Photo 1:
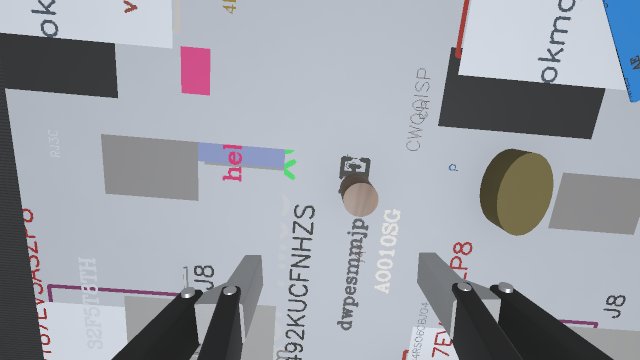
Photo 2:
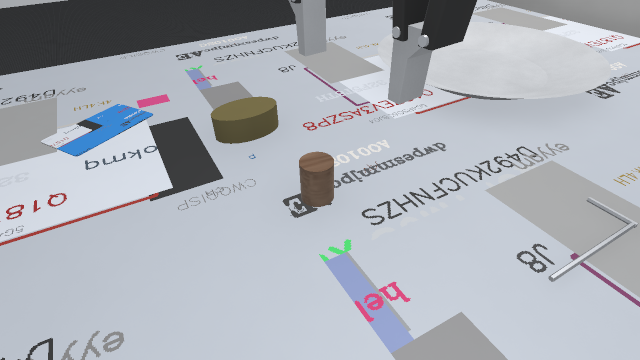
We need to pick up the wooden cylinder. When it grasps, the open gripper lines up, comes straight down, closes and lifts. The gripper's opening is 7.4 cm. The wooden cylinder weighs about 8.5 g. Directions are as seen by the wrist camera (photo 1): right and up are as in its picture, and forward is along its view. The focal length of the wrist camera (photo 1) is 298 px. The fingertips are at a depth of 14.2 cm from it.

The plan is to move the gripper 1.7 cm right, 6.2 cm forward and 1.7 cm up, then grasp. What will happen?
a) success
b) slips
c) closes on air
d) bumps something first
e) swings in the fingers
c
